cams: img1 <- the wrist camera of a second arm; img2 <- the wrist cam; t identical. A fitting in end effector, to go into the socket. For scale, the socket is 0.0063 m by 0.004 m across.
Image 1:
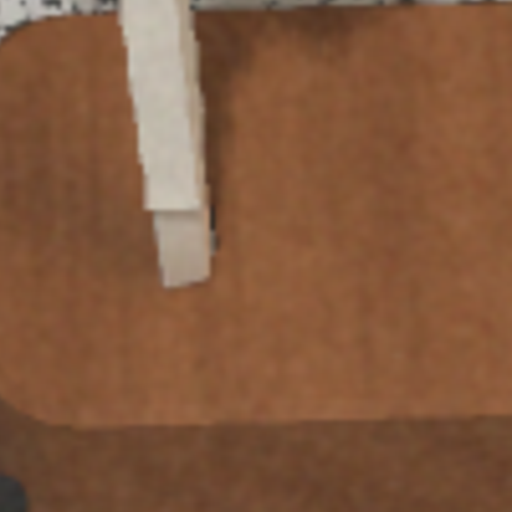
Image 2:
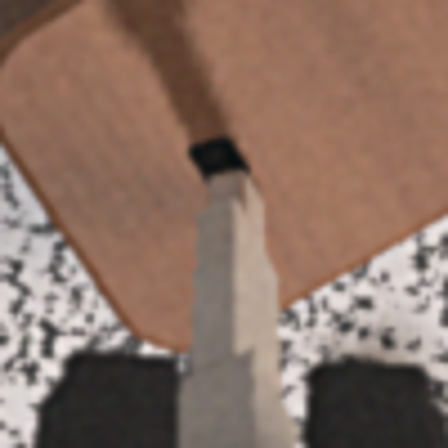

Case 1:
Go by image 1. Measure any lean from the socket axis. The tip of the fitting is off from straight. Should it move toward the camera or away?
away
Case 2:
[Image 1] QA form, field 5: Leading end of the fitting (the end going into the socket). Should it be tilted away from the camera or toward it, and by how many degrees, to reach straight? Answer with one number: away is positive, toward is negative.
2°
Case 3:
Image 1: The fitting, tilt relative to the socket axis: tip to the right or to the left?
Right
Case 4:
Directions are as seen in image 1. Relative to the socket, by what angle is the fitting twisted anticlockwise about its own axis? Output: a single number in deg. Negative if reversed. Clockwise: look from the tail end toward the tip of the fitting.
-4
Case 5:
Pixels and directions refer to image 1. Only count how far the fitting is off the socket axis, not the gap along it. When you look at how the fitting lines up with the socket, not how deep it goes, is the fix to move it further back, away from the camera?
Yes
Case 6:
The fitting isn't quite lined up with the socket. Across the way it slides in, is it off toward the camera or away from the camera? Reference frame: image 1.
toward
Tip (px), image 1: [187, 256]
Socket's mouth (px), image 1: [187, 229]
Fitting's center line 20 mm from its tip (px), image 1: [167, 94]
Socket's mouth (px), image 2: [221, 165]
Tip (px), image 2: [237, 196]
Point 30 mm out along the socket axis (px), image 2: [252, 291]
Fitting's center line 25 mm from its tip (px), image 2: [237, 304]
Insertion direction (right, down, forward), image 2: [-0.01, -0.46, 0.89]
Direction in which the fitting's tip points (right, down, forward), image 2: [0.08, -0.47, 0.88]
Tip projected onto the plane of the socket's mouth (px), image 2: [236, 192]
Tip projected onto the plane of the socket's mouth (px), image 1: [187, 264]
